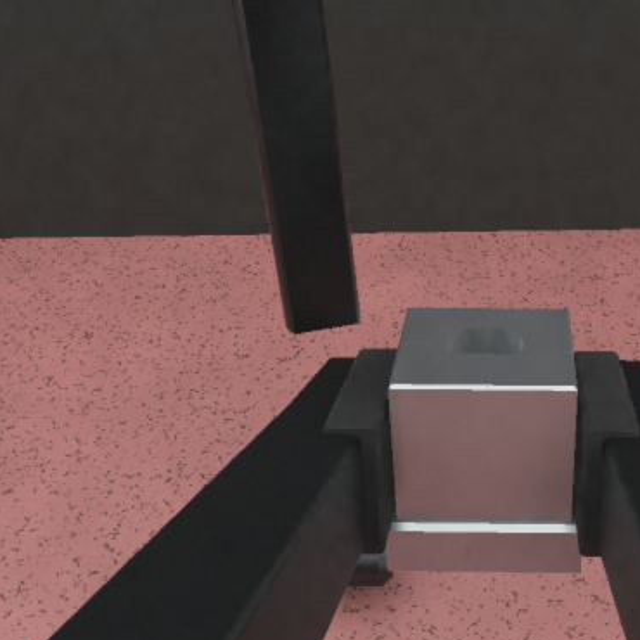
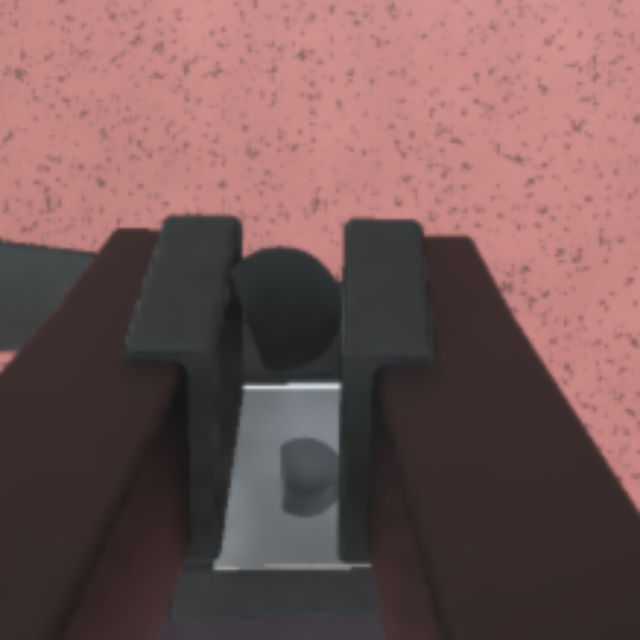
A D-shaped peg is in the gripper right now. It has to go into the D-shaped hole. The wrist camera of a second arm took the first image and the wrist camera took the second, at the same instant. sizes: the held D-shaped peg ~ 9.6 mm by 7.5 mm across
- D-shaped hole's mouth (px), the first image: (485, 343)
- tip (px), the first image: (323, 320)
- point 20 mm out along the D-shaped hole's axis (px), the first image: (484, 193)
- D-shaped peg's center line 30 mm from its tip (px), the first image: (288, 77)
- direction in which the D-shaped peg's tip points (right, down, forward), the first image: [0.03, 0.86, 0.51]
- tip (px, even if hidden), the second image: (300, 308)
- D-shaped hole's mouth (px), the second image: (304, 477)
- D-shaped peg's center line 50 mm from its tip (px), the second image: (288, 308)
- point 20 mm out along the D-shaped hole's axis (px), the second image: (300, 502)
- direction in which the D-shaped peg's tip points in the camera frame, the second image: [-0.01, -0.04, 1.00]
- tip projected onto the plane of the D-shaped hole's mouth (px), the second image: (301, 307)
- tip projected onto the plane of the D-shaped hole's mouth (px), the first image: (325, 342)
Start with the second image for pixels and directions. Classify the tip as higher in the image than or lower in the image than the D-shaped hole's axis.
higher
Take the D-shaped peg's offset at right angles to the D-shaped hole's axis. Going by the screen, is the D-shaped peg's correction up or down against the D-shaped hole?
The correction is down on the screen.
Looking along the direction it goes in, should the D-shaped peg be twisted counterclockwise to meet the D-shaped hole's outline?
No.
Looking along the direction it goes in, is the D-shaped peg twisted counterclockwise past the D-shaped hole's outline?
Yes.
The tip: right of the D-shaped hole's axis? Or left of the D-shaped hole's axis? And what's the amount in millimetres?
left, 0.3 mm
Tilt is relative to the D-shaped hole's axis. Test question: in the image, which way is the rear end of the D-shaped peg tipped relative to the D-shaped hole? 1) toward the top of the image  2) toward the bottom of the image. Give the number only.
1
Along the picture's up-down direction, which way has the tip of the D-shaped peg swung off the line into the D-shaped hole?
Downward
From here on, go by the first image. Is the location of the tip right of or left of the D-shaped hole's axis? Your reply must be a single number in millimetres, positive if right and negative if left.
-20.6
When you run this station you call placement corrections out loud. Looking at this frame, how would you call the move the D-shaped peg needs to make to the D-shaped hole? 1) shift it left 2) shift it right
2
